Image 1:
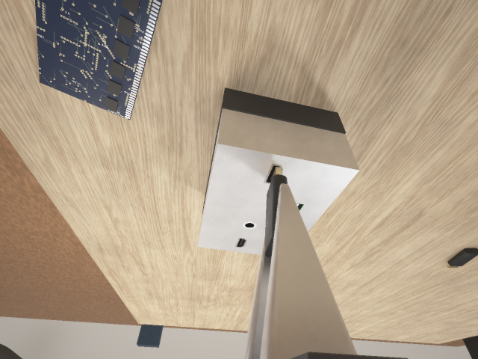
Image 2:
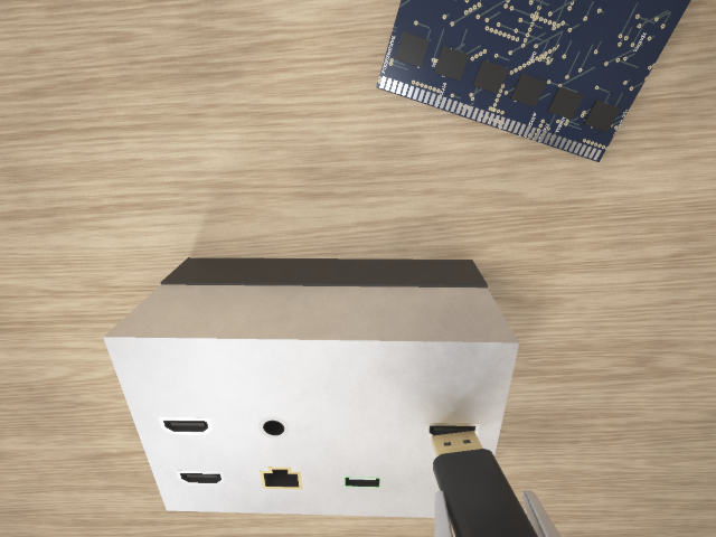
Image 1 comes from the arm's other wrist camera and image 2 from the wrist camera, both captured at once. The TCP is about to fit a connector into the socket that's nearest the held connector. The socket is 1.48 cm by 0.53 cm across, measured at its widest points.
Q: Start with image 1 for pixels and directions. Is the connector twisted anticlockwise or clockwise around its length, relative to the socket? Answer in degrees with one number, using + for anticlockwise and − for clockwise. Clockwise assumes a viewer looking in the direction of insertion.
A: 3

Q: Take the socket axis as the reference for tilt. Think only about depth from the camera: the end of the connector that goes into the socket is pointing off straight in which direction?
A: Away from the camera

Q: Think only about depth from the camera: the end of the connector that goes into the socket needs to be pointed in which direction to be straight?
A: Toward the camera

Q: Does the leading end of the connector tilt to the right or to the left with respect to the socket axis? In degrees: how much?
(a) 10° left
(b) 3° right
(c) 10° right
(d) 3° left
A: b

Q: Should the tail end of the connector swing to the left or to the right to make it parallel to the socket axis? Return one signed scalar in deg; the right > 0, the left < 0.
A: 3
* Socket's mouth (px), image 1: (273, 174)
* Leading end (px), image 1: (276, 176)
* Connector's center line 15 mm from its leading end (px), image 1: (276, 194)
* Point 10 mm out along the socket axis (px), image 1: (274, 187)
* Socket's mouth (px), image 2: (451, 431)
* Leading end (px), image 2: (452, 438)
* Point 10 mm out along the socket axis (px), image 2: (458, 459)
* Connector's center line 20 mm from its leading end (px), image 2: (476, 493)
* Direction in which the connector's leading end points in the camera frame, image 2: [-0.10, -0.33, 0.94]
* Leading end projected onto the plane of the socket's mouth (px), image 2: (451, 435)
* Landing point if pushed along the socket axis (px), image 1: (276, 175)

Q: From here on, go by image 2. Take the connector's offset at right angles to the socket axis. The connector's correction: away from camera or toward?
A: Toward the camera.

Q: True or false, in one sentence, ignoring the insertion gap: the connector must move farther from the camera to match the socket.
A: False, it must not move farther from the camera.

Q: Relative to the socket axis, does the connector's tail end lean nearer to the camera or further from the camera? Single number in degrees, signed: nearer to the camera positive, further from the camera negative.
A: 4
